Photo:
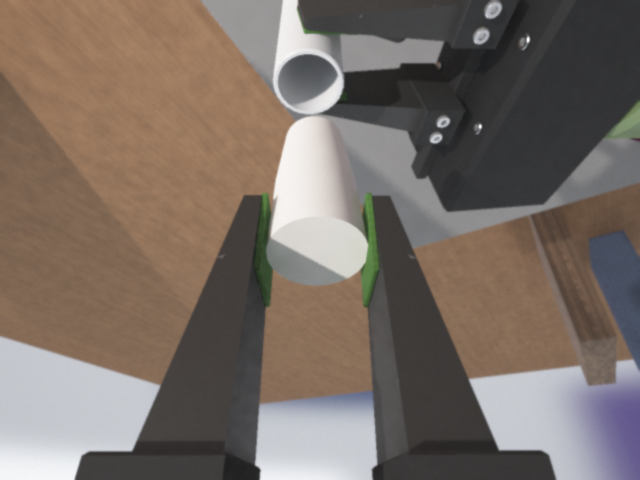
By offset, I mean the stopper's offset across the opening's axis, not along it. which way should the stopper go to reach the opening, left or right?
left

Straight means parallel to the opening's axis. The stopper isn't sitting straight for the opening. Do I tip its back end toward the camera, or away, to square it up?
Away

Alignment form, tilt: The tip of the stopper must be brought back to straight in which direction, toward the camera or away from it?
The tip must be brought back 8.5° toward the camera.

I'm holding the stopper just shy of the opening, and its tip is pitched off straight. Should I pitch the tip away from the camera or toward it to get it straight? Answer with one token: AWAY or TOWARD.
TOWARD
